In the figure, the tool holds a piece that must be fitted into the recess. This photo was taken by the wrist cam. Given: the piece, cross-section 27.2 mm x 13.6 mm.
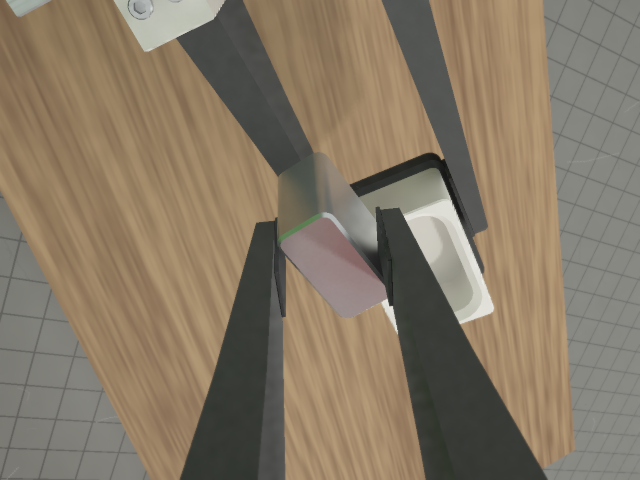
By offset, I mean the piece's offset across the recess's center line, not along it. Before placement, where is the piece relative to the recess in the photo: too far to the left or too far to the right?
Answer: It's too far to the left.
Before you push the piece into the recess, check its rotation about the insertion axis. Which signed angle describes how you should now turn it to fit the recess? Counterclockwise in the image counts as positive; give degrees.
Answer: -9°
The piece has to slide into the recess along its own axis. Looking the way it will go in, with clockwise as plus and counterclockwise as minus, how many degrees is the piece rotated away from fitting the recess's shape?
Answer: -9°
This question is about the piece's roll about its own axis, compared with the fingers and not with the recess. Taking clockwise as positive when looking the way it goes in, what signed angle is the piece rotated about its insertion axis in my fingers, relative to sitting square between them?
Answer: -29°
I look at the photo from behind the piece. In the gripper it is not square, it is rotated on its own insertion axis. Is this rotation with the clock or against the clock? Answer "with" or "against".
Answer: against
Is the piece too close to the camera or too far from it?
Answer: Too close
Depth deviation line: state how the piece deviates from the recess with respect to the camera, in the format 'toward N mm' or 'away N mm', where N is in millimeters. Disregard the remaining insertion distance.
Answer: toward 28.2 mm
